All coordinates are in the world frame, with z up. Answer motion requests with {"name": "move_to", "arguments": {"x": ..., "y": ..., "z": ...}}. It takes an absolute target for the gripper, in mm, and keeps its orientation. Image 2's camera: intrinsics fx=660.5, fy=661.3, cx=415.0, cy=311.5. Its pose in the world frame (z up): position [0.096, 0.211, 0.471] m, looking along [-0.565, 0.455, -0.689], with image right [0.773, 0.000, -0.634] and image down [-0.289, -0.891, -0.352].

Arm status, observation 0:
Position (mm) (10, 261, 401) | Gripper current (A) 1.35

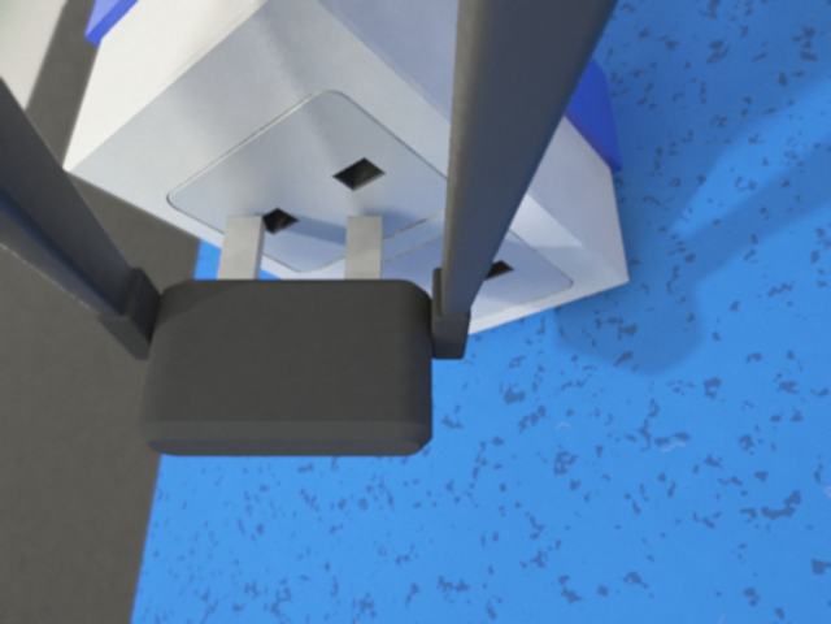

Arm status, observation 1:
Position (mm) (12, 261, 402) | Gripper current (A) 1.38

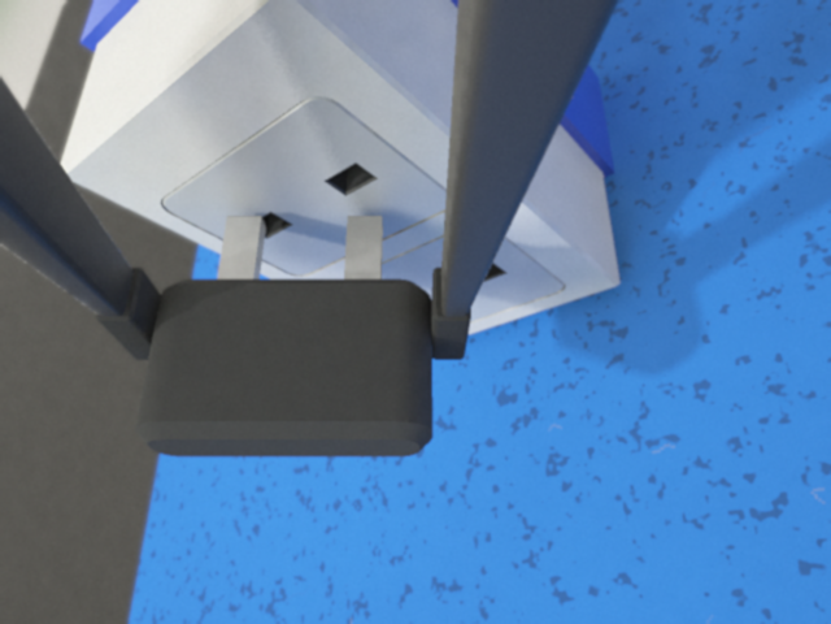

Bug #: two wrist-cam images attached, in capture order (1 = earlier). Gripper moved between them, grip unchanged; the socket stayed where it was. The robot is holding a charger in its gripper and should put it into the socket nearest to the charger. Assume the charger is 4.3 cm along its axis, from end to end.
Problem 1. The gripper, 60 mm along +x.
{"name": "move_to", "arguments": {"x": 72, "y": 261, "z": 402}}
